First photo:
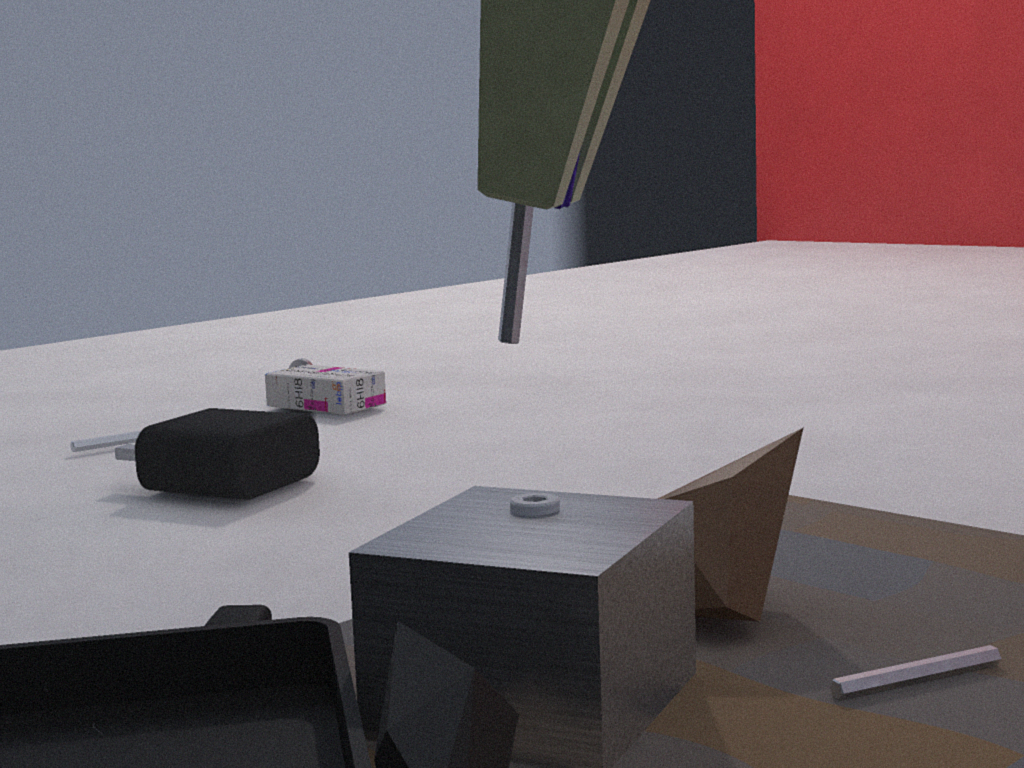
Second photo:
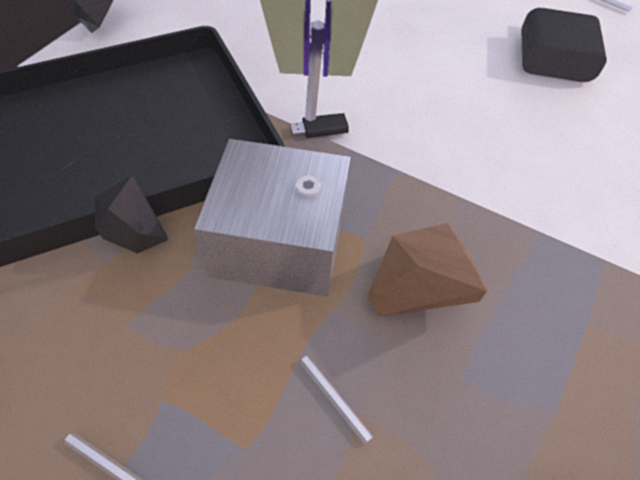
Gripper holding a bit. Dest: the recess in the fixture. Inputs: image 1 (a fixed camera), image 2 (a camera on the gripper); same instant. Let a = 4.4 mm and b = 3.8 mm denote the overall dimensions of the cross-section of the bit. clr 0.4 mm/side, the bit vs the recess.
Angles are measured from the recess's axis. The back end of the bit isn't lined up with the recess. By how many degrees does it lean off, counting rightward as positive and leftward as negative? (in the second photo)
+2°
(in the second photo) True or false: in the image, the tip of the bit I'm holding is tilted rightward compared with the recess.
False
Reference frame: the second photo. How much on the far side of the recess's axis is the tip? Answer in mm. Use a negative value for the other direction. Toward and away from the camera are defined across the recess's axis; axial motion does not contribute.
4.2
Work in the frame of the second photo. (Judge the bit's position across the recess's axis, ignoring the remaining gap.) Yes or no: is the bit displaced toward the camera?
No
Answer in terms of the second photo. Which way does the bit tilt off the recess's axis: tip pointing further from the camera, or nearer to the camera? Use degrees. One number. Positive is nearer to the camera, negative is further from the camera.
-8
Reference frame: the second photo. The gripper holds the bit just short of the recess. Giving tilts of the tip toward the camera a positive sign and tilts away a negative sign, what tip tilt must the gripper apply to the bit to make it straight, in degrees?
+8°
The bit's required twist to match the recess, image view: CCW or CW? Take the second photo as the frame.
CW
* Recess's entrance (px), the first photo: (534, 498)
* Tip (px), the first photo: (508, 342)
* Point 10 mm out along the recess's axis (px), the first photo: (532, 449)
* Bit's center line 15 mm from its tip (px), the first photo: (516, 266)
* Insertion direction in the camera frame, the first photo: [0.04, 0.98, 0.17]
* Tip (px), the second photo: (310, 116)
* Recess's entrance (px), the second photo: (308, 184)
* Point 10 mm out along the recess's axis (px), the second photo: (308, 167)
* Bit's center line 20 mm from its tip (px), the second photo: (314, 74)
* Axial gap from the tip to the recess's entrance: 31.3 mm
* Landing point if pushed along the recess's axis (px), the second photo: (308, 176)
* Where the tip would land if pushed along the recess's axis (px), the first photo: (514, 497)
